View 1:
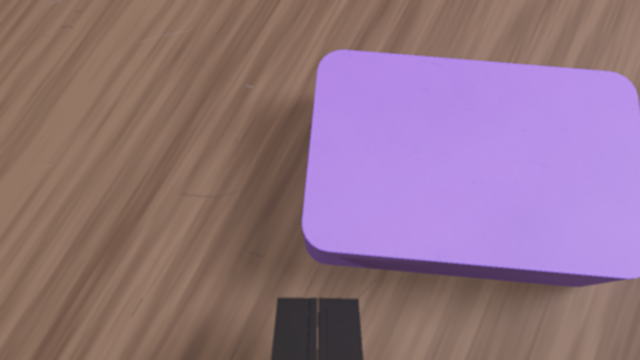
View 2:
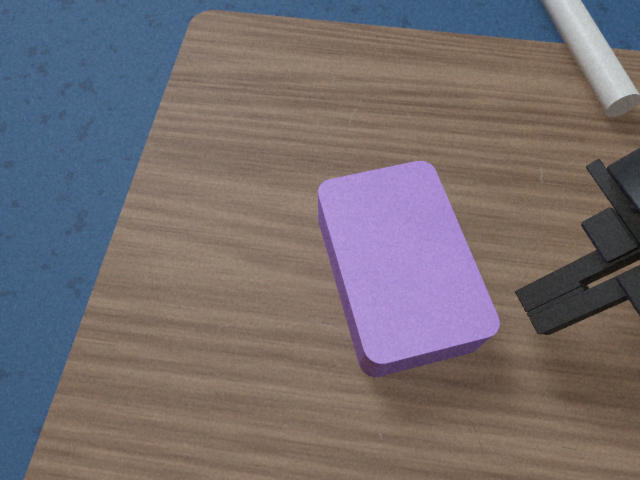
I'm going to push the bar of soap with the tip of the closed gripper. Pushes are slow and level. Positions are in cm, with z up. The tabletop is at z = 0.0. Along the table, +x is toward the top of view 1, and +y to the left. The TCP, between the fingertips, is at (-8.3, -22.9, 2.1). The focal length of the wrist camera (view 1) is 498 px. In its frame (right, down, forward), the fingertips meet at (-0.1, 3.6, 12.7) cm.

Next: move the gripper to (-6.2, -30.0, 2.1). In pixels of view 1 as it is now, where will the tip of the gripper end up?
(580, 238)

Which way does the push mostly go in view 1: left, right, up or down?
right

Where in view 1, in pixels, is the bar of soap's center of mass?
(463, 171)

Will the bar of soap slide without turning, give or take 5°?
No.

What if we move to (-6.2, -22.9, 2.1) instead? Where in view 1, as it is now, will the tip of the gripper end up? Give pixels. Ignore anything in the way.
(317, 235)
